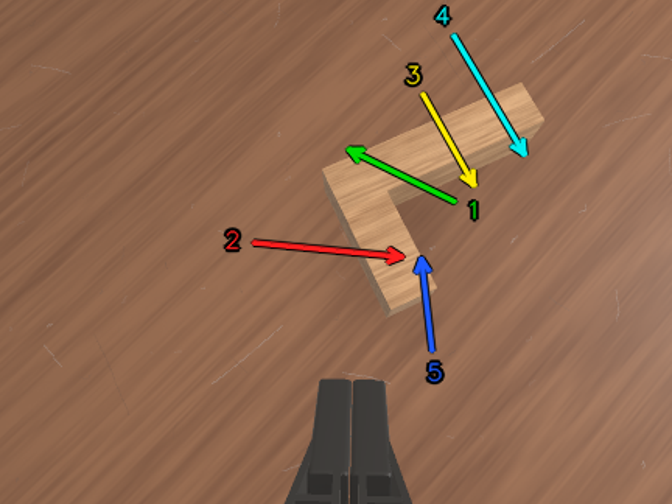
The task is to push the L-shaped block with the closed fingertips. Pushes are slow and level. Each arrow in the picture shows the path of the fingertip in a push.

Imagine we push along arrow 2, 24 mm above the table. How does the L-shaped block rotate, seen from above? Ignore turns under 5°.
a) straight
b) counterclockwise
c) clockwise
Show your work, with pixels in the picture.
The push goes from (254, 242) to (401, 256).
In the picture, it goes mostly right.
The center of mass is at (416, 188). Projected to the push's height, it's at (419, 180).
The push's line passes below the center of mass.
Pushing right, below the center of mass, turns it counterclockwise.
Answer: b
